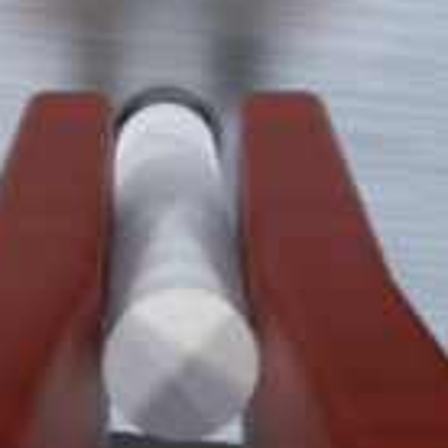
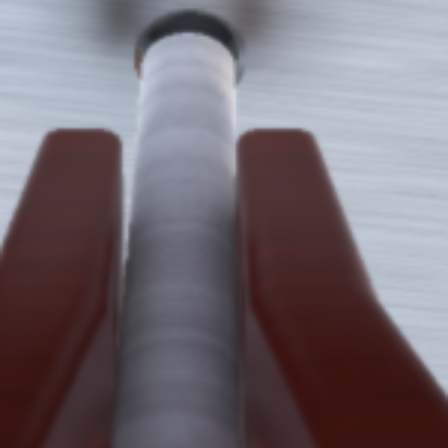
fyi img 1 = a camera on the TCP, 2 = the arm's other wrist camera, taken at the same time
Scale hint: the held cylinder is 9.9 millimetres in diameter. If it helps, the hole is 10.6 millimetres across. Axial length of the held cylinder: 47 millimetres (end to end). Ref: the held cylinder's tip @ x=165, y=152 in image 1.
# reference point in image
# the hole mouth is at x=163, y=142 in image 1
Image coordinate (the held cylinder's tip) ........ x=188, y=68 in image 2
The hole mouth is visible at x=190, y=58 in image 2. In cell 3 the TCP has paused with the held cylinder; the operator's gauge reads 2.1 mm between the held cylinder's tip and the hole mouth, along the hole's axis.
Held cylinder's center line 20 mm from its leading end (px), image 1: x=170, y=220
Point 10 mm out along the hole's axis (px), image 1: x=163, y=188
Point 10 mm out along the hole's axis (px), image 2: x=190, y=112
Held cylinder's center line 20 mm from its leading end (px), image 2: x=183, y=216
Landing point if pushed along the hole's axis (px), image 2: x=188, y=57
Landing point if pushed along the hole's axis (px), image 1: x=165, y=142

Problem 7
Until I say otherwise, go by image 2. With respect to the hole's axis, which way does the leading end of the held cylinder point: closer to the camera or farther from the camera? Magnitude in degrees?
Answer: 9 deg closer

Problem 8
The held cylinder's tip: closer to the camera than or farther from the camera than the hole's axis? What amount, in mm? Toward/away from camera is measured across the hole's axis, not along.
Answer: 0.1 mm closer
